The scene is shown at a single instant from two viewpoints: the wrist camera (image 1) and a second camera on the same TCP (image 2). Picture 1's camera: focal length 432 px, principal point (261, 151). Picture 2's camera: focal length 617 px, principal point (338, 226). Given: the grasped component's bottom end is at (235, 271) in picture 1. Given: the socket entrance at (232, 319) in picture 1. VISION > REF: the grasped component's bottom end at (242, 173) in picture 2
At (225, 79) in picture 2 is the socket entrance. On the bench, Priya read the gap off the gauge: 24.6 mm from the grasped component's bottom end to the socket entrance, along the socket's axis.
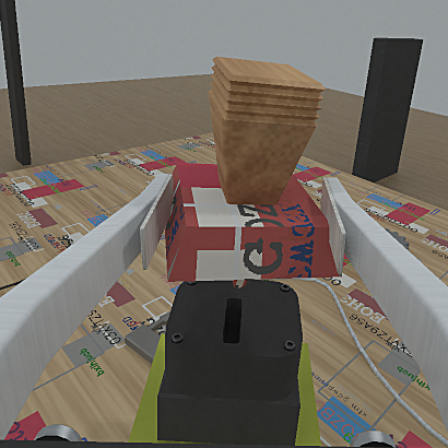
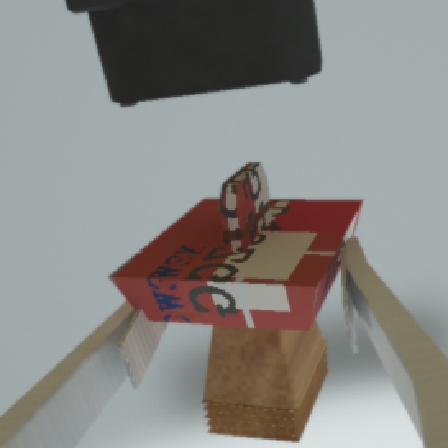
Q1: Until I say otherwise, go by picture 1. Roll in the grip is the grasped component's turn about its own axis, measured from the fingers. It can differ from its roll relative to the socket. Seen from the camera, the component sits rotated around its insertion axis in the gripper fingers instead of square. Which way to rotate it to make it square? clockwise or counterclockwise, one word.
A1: clockwise
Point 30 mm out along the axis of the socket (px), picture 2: (246, 188)
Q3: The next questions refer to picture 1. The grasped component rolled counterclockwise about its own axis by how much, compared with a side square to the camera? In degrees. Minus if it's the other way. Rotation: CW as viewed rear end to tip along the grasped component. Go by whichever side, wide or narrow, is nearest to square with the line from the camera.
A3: 15
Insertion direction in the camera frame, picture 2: [-0.13, -0.92, -0.38]
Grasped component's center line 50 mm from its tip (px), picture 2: (263, 332)
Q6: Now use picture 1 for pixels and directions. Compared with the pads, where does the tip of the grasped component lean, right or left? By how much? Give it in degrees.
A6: Left, 7 degrees
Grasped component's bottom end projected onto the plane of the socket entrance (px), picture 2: (224, 81)
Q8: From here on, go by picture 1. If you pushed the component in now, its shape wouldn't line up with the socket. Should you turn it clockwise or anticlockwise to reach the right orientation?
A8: Turn it clockwise.
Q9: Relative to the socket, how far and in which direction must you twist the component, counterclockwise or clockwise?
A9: Twist it 14° clockwise.
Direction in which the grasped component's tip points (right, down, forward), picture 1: [-0.14, 0.94, 0.33]
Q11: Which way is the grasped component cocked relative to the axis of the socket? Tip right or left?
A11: Left
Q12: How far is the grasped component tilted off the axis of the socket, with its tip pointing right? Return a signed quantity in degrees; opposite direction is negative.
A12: -3
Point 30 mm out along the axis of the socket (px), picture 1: (237, 254)
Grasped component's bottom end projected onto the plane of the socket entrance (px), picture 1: (231, 324)
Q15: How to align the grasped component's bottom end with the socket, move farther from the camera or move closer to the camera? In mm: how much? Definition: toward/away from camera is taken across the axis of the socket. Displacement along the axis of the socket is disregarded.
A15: Farther, 3 mm
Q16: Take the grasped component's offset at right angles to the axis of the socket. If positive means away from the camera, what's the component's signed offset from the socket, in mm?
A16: -3 mm
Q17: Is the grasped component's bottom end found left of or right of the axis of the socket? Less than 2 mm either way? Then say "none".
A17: none
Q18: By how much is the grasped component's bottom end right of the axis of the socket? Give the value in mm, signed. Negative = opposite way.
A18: 0
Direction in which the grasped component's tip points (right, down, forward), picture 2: [-0.07, -0.92, -0.38]
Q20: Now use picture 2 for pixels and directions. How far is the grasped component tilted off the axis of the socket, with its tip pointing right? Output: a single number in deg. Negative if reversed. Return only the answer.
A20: 3
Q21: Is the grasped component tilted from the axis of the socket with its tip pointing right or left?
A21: Right
